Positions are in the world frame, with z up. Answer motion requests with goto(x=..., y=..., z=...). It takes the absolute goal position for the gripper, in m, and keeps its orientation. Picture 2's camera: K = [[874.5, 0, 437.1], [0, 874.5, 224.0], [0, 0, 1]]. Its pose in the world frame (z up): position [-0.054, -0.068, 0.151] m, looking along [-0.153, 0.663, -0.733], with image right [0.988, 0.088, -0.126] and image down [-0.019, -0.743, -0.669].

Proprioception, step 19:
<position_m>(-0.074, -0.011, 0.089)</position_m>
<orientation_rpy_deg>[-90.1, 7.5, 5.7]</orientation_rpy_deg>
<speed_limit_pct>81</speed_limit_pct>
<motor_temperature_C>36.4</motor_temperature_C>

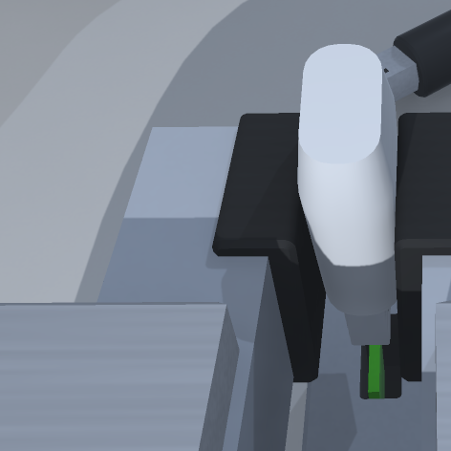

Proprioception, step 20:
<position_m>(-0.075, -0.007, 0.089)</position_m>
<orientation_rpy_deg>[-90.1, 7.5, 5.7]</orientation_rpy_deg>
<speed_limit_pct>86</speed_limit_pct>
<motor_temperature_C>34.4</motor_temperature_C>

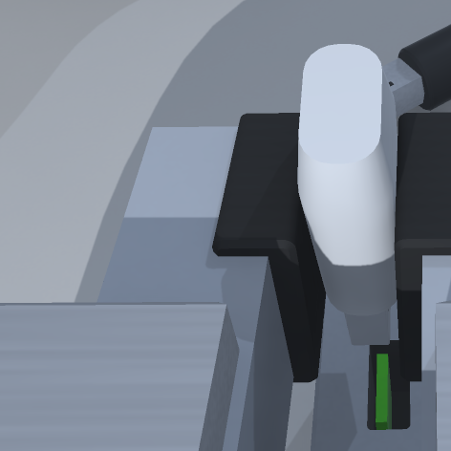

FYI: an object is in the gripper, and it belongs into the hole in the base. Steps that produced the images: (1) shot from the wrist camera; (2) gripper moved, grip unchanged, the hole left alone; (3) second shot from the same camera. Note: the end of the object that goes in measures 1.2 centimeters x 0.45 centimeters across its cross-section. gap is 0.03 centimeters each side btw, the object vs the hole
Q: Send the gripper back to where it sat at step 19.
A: goto(x=-0.074, y=-0.011, z=0.089)
